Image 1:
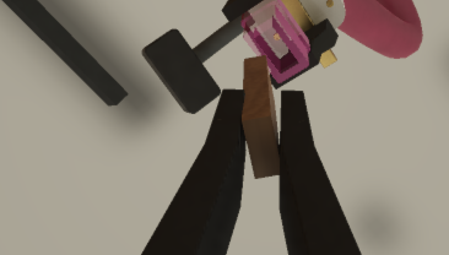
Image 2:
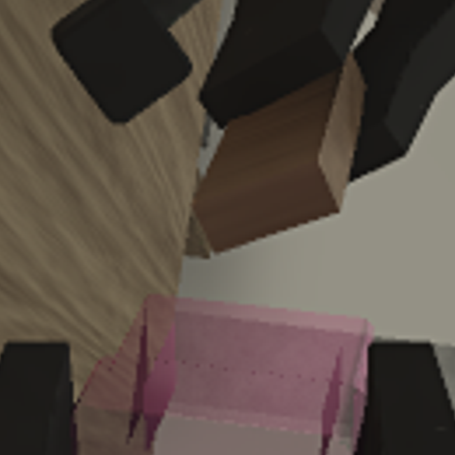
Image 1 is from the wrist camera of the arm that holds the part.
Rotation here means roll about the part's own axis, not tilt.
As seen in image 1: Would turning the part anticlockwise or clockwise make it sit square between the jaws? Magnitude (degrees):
Clockwise, 11°
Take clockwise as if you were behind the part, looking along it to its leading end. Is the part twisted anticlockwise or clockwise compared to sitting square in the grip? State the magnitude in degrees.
Anticlockwise, 11°
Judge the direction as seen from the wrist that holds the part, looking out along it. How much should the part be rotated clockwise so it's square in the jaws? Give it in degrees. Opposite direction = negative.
+11
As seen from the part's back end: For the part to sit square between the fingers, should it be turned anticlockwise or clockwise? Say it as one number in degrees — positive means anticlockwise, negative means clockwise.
-11
